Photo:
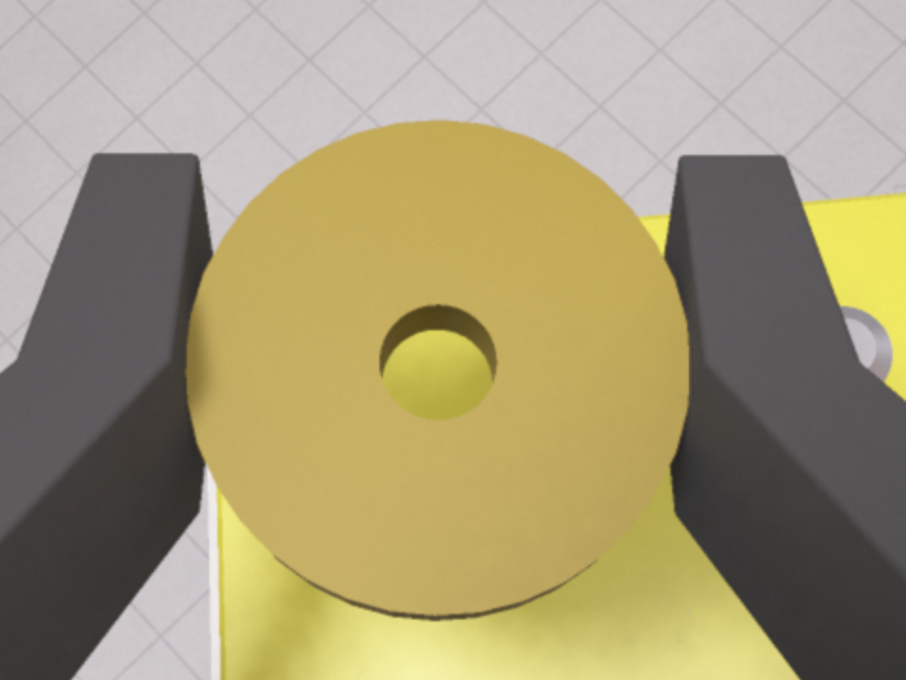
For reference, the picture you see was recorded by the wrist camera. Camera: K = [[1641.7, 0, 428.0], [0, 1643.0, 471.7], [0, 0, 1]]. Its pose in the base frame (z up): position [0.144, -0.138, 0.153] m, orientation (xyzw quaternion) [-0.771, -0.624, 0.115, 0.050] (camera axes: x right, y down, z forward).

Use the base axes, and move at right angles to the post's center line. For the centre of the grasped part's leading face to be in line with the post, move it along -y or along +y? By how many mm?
24.6 mm +y

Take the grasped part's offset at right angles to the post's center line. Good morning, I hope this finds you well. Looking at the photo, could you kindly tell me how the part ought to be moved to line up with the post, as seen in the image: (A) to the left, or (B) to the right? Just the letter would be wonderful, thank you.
B

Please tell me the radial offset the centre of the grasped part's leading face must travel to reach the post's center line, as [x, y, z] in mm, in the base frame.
[2.3, 24.6, 0.0]

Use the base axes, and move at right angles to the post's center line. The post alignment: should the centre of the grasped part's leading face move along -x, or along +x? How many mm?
2.3 mm +x

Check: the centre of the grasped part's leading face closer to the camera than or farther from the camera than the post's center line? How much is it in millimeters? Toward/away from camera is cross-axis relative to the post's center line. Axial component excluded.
4.3 mm closer

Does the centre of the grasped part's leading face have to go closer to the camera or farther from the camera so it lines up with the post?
Farther

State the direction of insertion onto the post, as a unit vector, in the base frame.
[0.00, 0.00, -1.00]

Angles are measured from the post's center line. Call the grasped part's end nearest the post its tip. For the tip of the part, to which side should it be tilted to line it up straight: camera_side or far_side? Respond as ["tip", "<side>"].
["tip", "camera_side"]

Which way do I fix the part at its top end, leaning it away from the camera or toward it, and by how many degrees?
Away from the camera, 4°

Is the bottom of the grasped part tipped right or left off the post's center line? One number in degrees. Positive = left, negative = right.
7

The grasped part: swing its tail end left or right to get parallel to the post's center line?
Left
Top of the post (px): [844, 347]
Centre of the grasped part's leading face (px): [437, 384]
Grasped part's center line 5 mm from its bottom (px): [437, 366]
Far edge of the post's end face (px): [844, 318]
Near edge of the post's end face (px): [843, 377]
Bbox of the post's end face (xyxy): [812, 318, 876, 377]
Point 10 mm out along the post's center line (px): [868, 294]
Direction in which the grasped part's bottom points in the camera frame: [0.00, 0.14, 0.99]
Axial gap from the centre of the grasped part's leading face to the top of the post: 3.7 mm
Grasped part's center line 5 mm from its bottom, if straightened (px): [427, 360]
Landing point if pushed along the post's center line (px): [443, 400]
